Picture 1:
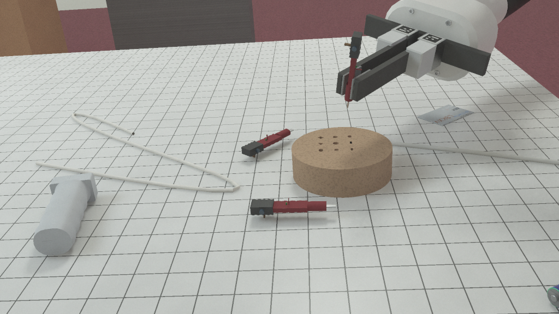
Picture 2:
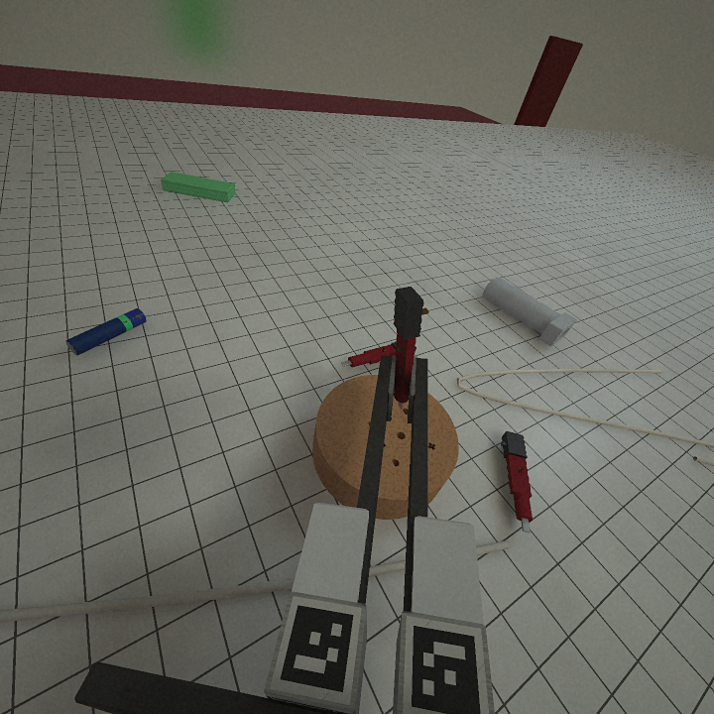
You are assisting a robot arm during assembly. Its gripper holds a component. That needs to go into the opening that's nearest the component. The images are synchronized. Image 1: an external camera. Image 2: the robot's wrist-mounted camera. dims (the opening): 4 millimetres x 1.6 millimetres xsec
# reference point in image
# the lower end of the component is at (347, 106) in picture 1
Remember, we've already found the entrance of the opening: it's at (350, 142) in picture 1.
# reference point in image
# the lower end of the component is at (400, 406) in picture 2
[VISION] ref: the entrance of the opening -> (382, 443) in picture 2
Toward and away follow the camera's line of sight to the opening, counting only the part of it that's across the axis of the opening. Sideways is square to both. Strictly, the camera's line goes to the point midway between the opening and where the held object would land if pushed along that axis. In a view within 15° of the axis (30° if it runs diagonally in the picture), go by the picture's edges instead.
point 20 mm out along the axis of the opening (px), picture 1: (350, 118)
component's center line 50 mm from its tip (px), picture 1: (356, 43)
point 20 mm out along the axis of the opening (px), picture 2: (391, 420)
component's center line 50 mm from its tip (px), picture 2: (408, 310)
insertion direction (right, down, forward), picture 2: [-0.16, 0.70, 0.69]
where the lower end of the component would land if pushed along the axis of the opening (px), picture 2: (386, 441)
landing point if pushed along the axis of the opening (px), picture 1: (348, 142)
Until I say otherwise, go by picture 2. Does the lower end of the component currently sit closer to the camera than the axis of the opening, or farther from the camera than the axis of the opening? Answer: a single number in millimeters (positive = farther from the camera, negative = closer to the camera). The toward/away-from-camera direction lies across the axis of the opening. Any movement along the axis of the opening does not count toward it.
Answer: 1.6
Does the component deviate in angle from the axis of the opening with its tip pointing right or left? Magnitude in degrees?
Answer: right, 11.7 degrees
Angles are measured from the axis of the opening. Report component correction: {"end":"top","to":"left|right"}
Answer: {"end":"top","to":"right"}
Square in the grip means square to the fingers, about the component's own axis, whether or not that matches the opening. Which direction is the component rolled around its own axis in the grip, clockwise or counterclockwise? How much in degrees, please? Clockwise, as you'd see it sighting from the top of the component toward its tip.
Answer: Unclear from this view: somewhere between 14.0 degrees counterclockwise and 54.0 degrees counterclockwise. A closer look or another angle would help.
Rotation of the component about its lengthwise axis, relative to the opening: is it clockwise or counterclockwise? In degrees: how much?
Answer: Can't tell exactly from this view: somewhere between 29.0 degrees clockwise and 10.0 degrees counterclockwise. A closer look or another angle would help.
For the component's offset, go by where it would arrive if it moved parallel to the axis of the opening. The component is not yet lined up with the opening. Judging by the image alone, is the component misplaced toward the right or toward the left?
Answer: Toward the right
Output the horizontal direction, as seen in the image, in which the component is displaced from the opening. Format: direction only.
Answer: right
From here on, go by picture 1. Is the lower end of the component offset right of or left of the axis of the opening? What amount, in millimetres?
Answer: left, 2.1 mm
